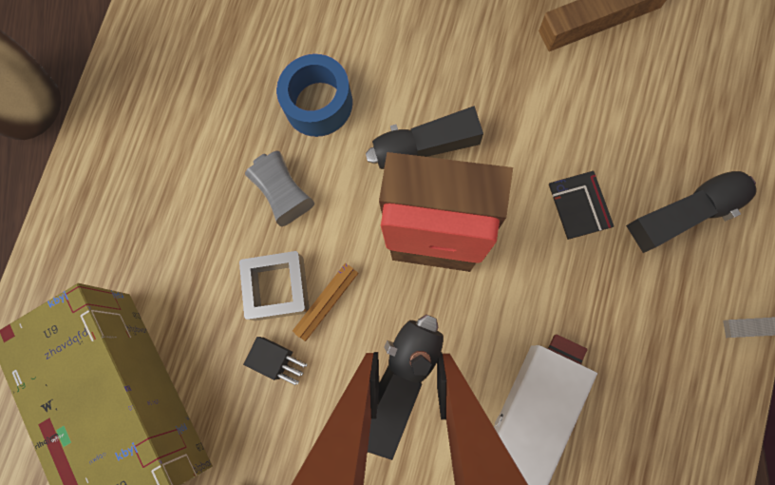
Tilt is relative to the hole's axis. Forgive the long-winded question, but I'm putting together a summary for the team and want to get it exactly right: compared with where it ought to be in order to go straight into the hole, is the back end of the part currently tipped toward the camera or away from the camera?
Away

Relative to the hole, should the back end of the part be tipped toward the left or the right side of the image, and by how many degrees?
Toward the right side, 16 degrees

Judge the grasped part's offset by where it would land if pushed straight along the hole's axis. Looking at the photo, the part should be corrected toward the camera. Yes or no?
Yes

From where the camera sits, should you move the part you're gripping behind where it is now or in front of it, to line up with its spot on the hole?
In front

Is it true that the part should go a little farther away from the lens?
No
